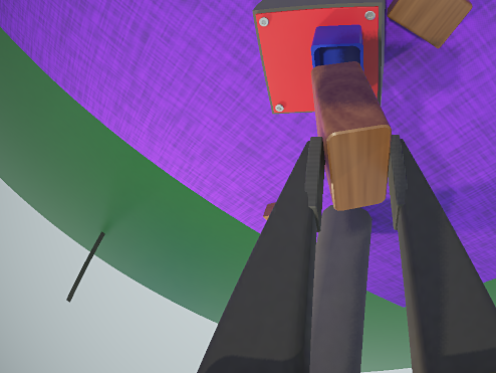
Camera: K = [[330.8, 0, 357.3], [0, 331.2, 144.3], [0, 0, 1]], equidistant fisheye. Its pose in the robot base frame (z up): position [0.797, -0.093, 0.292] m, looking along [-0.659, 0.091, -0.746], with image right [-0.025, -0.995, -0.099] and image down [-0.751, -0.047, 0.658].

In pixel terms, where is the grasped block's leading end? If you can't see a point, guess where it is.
[337, 103]
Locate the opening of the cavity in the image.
[339, 84]
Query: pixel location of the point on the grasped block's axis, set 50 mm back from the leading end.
[358, 167]
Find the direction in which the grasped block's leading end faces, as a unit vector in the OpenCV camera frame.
[-0.23, -0.66, 0.71]
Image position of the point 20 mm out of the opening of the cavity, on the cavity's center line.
[338, 102]
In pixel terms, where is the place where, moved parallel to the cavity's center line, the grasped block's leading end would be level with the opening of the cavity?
[338, 78]
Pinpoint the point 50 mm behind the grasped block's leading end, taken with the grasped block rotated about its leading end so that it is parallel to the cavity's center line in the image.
[334, 167]
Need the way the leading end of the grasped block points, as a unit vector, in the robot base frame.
[0.03, 0.32, -0.95]
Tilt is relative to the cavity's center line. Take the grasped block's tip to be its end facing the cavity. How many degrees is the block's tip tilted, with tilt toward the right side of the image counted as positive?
-12°
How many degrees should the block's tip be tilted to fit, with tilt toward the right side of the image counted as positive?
12°
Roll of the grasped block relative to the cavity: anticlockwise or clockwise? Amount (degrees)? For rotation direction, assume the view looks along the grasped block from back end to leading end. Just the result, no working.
clockwise, 1°
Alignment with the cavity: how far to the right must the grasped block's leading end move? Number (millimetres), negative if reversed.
0.4
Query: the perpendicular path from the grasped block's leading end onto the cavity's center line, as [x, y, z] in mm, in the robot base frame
[-4.1, 0.0, 0.0]
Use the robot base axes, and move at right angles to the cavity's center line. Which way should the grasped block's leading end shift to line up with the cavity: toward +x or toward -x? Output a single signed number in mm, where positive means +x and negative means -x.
-4.1
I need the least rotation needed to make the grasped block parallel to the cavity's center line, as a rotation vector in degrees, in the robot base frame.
[-12, 2, 0]
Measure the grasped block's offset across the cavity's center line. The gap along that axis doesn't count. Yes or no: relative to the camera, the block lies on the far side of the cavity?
No
